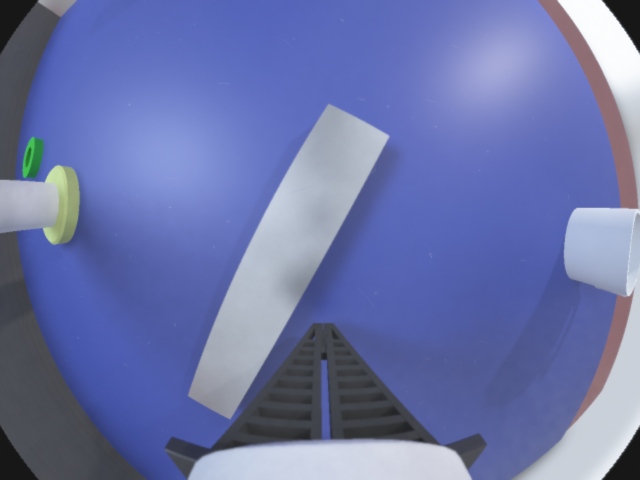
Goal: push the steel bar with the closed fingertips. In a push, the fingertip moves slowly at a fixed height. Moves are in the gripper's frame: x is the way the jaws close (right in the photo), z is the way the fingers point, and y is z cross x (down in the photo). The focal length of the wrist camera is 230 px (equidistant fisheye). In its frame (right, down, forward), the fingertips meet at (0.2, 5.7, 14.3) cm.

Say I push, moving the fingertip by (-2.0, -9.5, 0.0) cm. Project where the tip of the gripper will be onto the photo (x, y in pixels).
(290, 176)

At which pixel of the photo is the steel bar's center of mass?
(264, 294)

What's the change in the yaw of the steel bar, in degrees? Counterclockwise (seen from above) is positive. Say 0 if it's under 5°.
17

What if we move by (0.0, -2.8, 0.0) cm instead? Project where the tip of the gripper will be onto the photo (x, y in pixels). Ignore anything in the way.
(323, 286)

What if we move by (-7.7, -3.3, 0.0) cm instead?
(207, 273)

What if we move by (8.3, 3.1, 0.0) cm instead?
(430, 355)

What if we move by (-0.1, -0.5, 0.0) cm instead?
(322, 319)

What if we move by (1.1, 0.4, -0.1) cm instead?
(340, 331)
